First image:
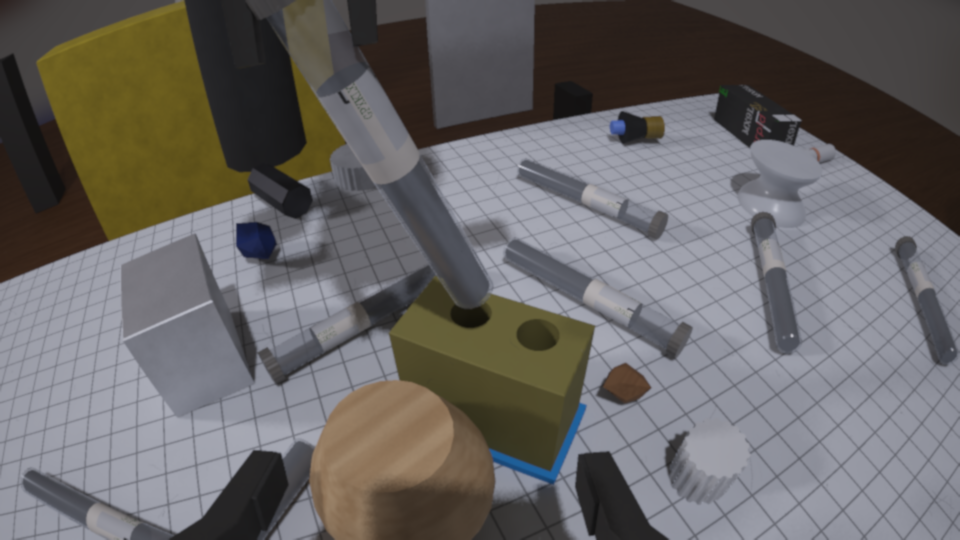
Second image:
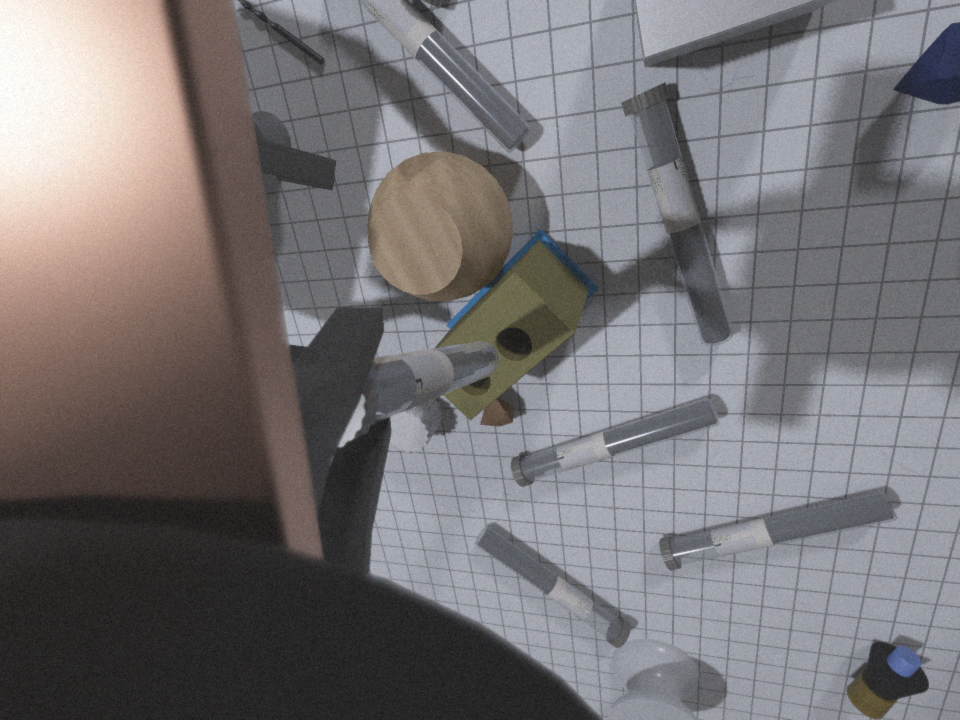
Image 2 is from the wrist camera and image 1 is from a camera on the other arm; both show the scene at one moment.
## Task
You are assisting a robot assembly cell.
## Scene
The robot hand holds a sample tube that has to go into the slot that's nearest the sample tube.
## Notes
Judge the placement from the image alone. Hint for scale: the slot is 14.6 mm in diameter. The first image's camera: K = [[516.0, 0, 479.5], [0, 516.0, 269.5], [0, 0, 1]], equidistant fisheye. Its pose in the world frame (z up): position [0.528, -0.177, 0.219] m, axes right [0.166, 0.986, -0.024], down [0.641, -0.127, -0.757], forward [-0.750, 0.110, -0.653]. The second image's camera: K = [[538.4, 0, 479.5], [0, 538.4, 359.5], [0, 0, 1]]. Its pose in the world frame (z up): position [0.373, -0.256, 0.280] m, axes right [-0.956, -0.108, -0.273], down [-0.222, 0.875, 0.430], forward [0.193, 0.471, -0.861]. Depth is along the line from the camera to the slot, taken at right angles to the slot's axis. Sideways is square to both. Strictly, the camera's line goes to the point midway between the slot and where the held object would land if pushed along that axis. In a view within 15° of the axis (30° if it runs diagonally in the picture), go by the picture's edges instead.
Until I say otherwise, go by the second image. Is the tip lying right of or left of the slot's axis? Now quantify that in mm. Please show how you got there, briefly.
Tip at (481, 359), slot at (514, 344)
Gap along the axis ≈ 17.4 mm
Pushed straight in, it lands at (493, 340)
Its miss has a component of 19.5 px left
Scale that way ≈ 2.52 px/mm
Offset = 19.5 / 2.52 = 7.7 mm
Answer: Left, 7.7 mm
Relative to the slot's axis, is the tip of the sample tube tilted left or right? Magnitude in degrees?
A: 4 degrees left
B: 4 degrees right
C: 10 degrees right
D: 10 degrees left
C
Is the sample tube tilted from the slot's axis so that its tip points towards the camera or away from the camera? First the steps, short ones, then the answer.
Tip at (481, 359)
50 mm back along its center line: (434, 372)
If it were straight, that would be at (435, 432)
The difference has a component of 44.3 px towards the camera
At about 2.8 px/mm, that's 44.3 / 2.8 = 15.8 mm
Its tail end leans asin(15.8 / 50) = 18° that way, so its tip points away from the camera
Answer: Away
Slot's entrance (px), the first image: (471, 312)
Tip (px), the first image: (474, 292)
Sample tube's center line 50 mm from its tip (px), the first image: (400, 174)
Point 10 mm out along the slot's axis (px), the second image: (508, 355)
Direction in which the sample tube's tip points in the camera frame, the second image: [0.27, -0.08, 0.96]
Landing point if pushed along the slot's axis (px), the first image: (475, 330)
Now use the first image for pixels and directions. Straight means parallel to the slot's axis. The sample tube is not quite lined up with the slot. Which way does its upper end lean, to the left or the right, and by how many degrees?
To the left, 20°
